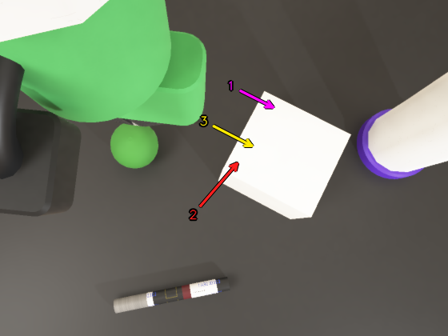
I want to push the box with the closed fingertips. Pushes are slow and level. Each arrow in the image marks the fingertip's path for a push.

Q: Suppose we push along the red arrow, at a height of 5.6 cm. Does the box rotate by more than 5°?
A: Yes
